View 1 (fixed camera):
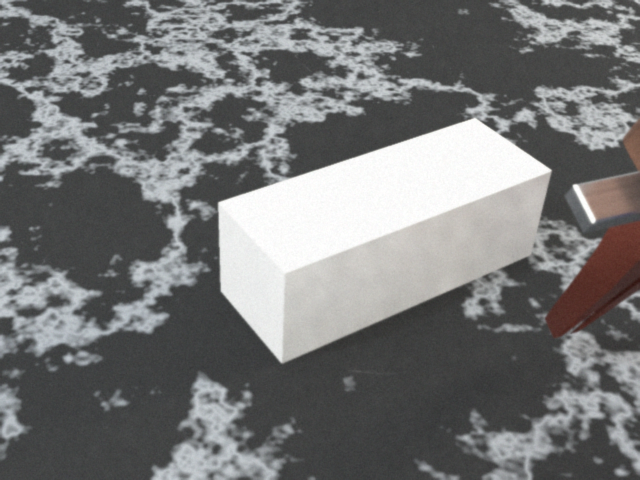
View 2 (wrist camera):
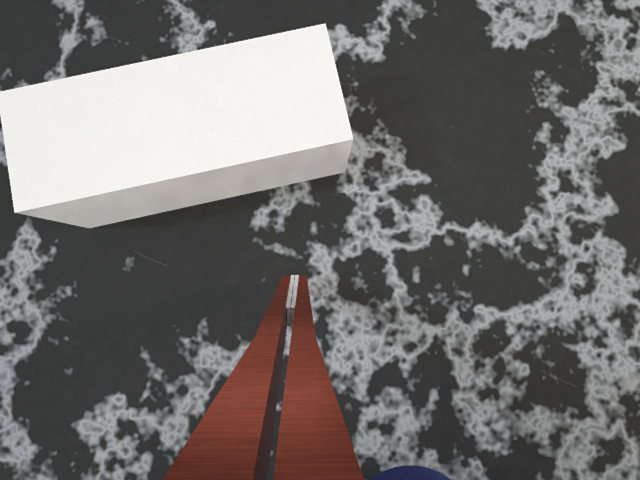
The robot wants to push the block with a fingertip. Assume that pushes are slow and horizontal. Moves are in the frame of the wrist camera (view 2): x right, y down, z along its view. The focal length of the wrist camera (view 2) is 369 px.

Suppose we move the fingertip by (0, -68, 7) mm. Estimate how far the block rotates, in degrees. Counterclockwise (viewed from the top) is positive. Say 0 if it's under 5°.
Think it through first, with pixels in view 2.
The push goes from (295, 283) to (297, 122).
In view 2, it goes mostly up.
The center of mass is at (194, 137). Projected to the push's height, it's at (200, 144).
The push's line passes right of the center of mass.
Pushing up, right of the center of mass, turns it counterclockwise.
Answer: 21

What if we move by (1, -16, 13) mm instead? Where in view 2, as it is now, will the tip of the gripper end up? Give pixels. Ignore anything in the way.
(299, 243)

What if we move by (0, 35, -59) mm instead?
(279, 452)

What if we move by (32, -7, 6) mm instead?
(370, 265)

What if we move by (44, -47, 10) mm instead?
(398, 171)
